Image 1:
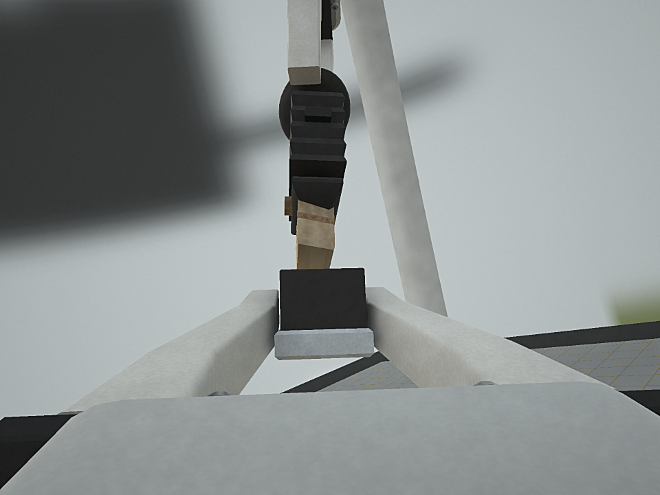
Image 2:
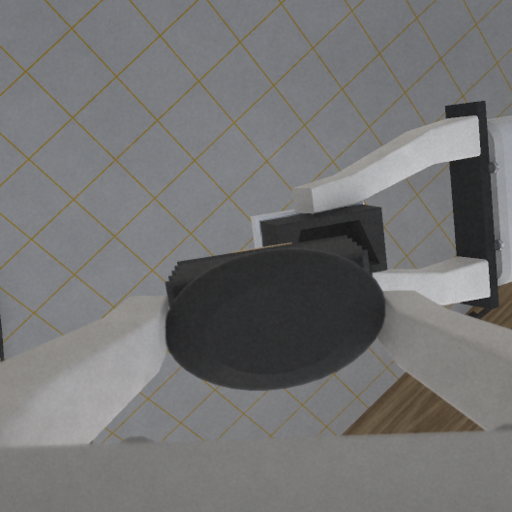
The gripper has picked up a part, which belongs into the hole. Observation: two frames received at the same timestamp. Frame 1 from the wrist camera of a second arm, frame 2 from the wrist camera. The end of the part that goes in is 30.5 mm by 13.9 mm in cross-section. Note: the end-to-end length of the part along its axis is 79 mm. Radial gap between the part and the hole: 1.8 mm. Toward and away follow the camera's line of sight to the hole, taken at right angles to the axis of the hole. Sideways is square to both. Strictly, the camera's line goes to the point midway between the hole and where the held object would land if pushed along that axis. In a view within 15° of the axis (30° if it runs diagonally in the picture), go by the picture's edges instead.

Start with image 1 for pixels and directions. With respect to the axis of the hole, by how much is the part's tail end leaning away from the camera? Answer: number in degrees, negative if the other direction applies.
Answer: +15
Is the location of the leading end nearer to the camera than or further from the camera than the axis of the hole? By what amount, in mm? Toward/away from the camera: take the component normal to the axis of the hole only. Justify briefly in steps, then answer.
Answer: Image 1: leading end at (314, 259), hole at (318, 274)
Image 2: leading end at (264, 267), hole at (333, 248)
Let g be the gap along the axis, d the offset away from image 1's camera, and s the offset to the right in image 1
s ≈ -1.4 mm
In image 1 it looks 6.0 mm out along the axis: 1.0 g - 0.08 d = 6.0
In image 2 it looks -19.8 mm out along the axis: 0.42 g - 0.83 d - 0.37 s = -19.8
Solving: g = 8.3 mm, d = 28.7 mm
So: 28.7 mm further
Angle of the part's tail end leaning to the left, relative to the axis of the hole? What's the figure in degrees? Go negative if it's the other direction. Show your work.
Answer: Leading end at (314, 259)
50 mm back along its center line: (314, 151)
If it were straight, that would be at (311, 135)
The difference has a component of 2.4 px to the right
At about 2.41 px/mm, that's 2.4 / 2.41 = 1.0 mm
Its tail end leans asin(1.0 / 50) = 1° that way, so its leading end points to the left
So: -1
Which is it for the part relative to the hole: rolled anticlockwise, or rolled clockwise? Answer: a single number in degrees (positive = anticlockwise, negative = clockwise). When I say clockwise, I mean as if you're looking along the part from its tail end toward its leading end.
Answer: +1
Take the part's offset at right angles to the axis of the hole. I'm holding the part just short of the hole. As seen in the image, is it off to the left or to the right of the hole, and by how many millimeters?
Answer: To the left, 1.4 mm
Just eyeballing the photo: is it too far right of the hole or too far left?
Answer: It's too far left.
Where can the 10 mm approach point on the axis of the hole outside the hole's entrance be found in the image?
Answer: (318, 244)
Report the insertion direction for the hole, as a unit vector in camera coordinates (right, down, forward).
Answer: [0.03, 0.99, -0.14]
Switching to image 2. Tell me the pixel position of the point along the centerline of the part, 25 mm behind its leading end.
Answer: (267, 281)
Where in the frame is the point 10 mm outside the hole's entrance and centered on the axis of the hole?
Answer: (344, 252)
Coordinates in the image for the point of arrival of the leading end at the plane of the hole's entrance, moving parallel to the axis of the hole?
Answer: (257, 263)
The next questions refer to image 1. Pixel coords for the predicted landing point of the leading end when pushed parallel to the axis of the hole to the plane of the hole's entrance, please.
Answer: (315, 281)
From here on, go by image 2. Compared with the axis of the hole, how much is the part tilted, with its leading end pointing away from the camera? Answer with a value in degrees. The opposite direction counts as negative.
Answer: +14
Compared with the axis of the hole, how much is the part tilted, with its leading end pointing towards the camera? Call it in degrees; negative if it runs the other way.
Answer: -14
